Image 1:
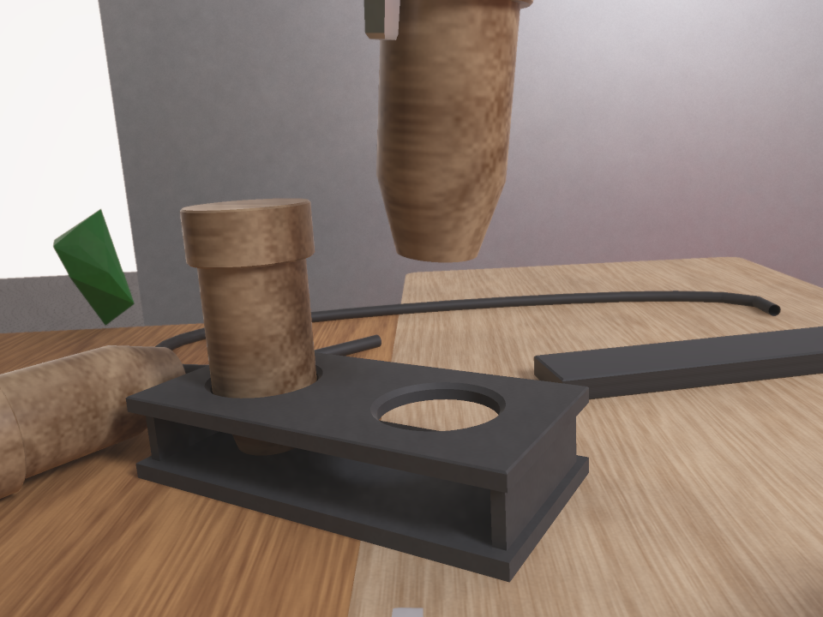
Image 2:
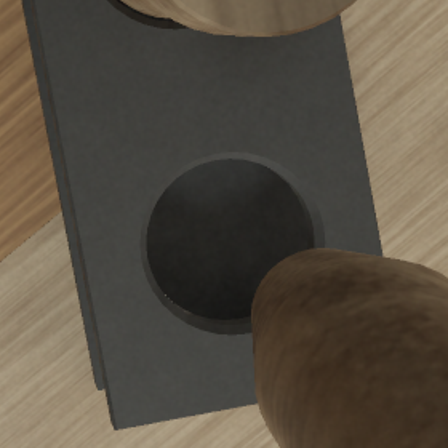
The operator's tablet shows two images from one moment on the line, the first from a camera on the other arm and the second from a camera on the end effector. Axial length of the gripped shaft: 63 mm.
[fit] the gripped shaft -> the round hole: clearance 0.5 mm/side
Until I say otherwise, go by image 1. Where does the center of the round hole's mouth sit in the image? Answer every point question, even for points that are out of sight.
(437, 404)

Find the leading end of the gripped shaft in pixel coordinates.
(436, 252)

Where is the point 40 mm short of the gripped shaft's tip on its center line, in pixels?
(447, 55)

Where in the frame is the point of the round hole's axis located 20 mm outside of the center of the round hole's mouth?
(433, 318)

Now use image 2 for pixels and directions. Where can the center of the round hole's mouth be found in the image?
(232, 243)

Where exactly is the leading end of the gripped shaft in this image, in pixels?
(318, 312)

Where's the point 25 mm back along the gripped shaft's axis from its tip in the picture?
(411, 412)

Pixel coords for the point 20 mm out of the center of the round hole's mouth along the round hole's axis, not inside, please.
(273, 275)

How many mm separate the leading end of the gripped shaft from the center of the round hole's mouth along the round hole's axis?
34.6 mm

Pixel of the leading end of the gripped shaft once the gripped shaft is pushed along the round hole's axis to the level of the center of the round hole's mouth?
(238, 249)

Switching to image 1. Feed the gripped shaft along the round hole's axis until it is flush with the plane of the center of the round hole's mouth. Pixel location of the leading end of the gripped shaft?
(443, 404)

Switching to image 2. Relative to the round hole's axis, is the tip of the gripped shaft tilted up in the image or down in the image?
up

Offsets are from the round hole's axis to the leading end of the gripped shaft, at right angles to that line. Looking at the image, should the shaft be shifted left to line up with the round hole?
Yes

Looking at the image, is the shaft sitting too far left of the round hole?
No

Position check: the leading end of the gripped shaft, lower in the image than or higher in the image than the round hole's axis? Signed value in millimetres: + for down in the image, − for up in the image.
1.0

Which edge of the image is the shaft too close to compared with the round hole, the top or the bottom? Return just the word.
bottom
